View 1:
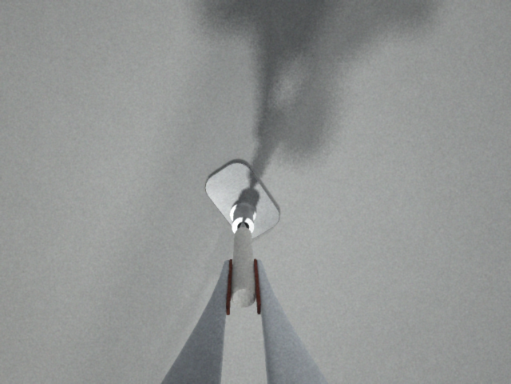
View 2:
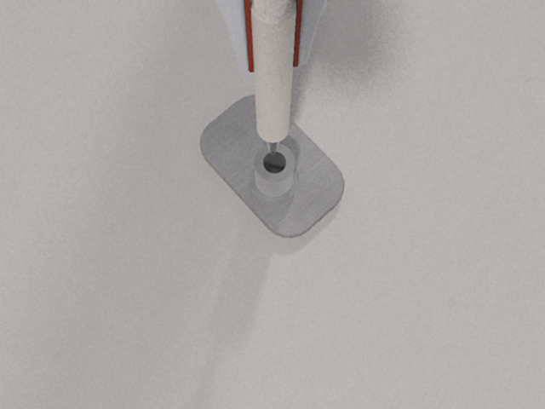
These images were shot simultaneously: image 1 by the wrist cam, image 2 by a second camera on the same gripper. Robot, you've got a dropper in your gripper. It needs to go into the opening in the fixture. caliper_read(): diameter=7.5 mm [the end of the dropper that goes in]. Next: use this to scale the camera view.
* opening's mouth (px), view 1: (243, 227)
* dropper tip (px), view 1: (242, 222)
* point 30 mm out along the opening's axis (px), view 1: (243, 251)
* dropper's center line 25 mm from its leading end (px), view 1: (243, 238)
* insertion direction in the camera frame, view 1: [-0.03, -0.34, 0.94]
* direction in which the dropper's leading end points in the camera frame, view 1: [-0.04, -0.26, 0.97]
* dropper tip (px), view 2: (272, 153)
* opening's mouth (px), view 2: (274, 162)
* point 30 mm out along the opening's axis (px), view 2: (276, 131)
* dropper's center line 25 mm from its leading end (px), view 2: (273, 120)
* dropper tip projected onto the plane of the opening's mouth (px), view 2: (272, 153)
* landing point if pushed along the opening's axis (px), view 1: (242, 222)

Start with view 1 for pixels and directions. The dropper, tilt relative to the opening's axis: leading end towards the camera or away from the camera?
away

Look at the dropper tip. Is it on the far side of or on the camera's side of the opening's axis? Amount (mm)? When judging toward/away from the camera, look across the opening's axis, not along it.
3 mm to the camera's side

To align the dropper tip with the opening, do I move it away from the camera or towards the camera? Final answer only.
away

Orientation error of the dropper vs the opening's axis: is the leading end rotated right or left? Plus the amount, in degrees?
0 degrees
